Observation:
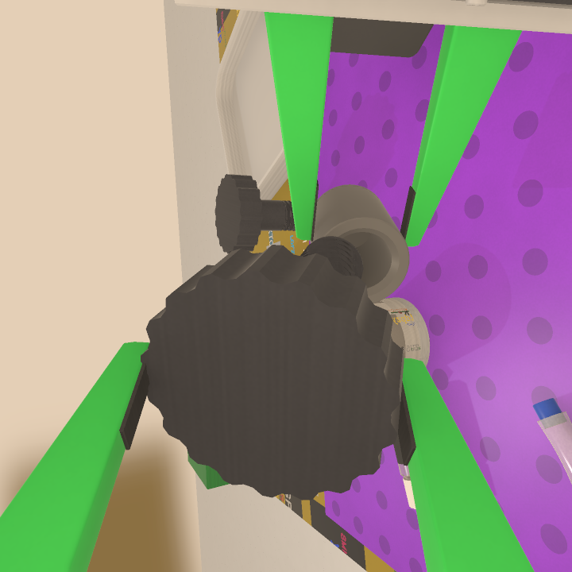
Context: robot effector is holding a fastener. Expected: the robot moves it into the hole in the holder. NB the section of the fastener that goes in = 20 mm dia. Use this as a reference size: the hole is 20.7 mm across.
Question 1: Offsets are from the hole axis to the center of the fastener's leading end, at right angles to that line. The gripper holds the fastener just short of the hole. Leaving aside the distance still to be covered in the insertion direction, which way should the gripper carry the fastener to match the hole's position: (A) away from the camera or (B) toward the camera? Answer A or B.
A

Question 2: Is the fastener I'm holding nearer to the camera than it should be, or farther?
It's nearer than it should be.

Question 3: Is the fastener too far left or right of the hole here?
left

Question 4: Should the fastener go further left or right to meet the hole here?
right

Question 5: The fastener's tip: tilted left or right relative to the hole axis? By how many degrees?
14° right

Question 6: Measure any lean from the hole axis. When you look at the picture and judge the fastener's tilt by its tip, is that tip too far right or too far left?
The tip is too far right.

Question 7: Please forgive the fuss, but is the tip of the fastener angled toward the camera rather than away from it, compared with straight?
No

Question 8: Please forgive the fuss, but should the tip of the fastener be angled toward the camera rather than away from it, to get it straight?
Yes
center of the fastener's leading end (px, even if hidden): (332, 265)
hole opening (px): (361, 264)
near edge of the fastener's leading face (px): (325, 237)
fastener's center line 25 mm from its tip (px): (314, 298)
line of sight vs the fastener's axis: 23°
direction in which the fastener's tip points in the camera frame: [0.28, -0.38, 0.88]
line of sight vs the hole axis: 25°
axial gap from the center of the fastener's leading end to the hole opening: 6.7 mm
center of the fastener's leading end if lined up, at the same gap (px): (364, 272)
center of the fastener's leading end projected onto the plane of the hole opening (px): (330, 256)
